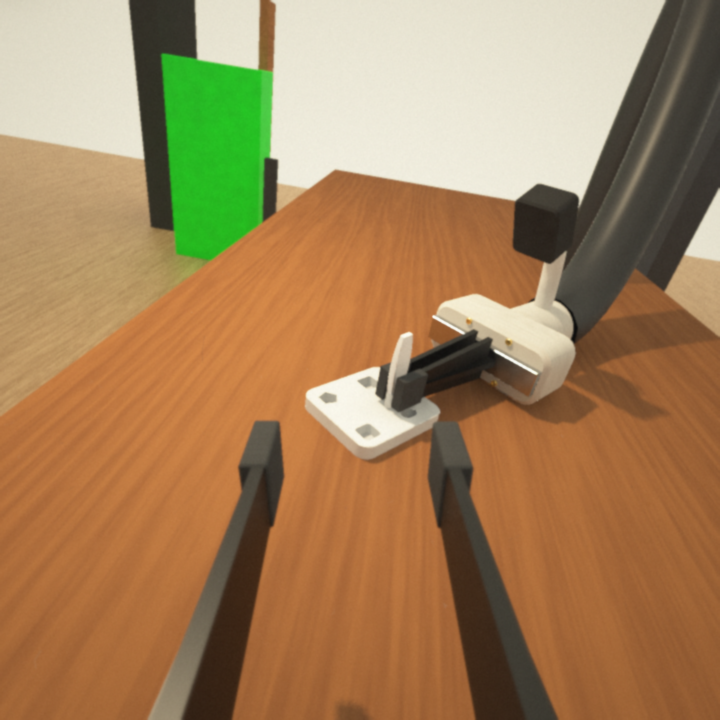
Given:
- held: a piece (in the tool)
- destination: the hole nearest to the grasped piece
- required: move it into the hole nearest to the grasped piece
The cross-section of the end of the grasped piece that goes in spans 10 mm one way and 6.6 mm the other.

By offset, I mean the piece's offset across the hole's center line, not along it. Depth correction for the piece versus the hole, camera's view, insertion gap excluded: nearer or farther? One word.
nearer

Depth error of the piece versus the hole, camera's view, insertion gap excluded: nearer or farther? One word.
farther

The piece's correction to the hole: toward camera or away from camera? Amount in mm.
Toward camera, 2.0 mm.

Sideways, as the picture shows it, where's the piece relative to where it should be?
Too far left
